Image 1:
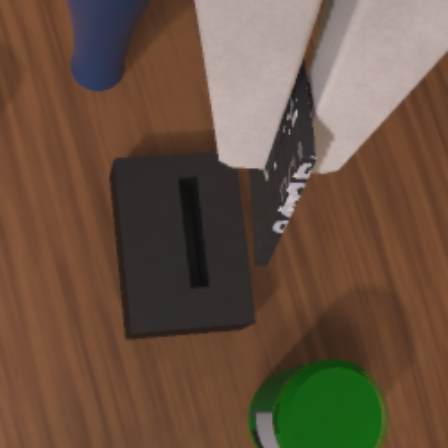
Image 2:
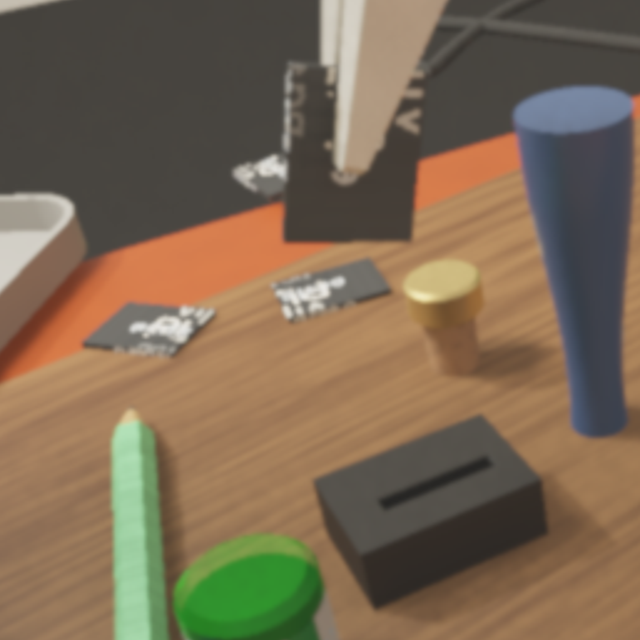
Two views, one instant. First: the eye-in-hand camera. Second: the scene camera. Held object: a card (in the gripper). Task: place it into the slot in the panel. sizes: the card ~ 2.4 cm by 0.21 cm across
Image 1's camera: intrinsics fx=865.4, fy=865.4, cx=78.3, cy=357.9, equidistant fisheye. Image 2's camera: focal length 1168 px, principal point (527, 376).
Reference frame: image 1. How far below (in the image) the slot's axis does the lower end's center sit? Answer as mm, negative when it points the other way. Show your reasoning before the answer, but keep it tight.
Lower end at (256, 200), slot at (194, 231)
Gap along the axis ≈ 60.5 mm
Pushed straight in, it lands at (196, 266)
Its miss has a component of 35.1 px down in the image
Scale that way ≈ 4.2 px/mm
Offset = 35.1 / 4.2 = 8.4 mm
=> 8.4

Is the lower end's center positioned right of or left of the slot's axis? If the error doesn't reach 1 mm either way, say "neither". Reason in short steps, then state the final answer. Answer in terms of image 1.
Lower end at (256, 200), slot at (194, 231)
Gap along the axis ≈ 60.5 mm
Pushed straight in, it lands at (196, 266)
Its miss has a component of 1.1 px right
Scale that way ≈ 4.23 px/mm
Offset = 1.1 / 4.23 = 0.3 mm
=> neither

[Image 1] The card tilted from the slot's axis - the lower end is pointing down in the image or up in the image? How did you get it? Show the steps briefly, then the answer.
Lower end at (256, 200)
30 mm back along its center line: (297, 91)
If it were straight, that would be at (308, 144)
The difference has a component of 54.9 px up in the image
At about 7.0 px/mm, that's 54.9 / 7.0 = 7.8 mm
Its top leans asin(7.8 / 30) = 15° that way, so its lower end points down in the image
=> Down

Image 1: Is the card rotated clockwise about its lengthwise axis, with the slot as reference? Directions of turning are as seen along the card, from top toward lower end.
Yes
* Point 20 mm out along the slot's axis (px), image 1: (209, 210)
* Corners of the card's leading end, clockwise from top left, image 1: (246, 140), (258, 140), (266, 266), (253, 266)
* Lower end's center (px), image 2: (347, 241)
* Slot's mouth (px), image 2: (437, 481)
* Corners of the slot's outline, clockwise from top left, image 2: (377, 498), (486, 454), (495, 464), (385, 509)
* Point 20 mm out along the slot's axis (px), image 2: (423, 405)
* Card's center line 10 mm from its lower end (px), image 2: (351, 189)
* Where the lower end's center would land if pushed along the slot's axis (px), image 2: (400, 494)

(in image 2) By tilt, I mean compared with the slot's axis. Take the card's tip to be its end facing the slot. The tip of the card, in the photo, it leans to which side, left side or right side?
left

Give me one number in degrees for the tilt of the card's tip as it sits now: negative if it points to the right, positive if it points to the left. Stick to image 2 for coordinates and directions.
+15°
